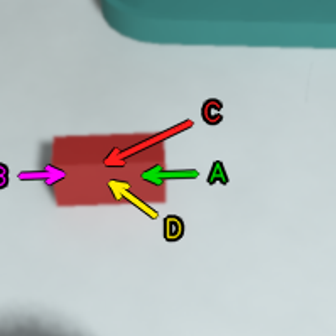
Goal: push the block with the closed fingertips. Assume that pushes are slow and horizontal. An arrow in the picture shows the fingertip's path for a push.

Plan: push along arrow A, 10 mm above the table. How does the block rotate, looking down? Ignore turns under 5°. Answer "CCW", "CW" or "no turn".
no turn
